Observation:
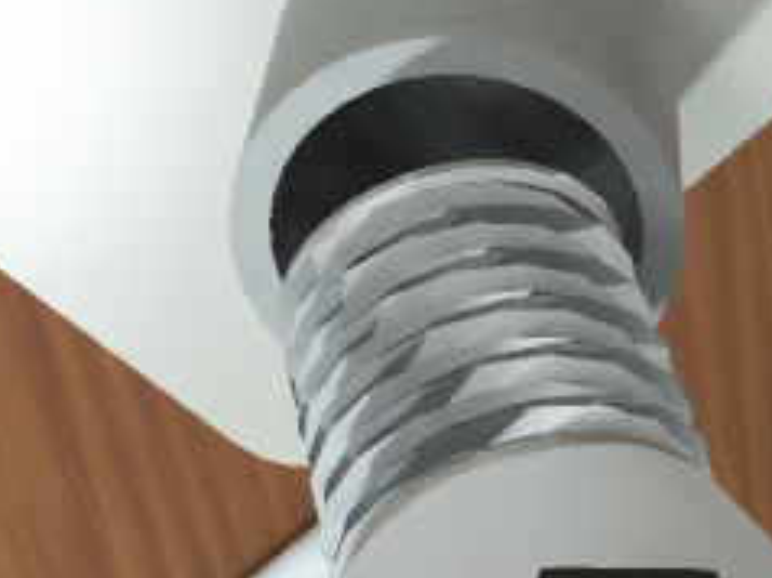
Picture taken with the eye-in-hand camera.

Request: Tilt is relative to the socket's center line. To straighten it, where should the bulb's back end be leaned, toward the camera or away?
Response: It should be leaned toward the camera.
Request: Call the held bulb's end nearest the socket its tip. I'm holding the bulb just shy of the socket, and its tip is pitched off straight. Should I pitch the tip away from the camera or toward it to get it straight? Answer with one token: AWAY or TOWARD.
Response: AWAY
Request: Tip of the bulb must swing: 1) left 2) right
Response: 2
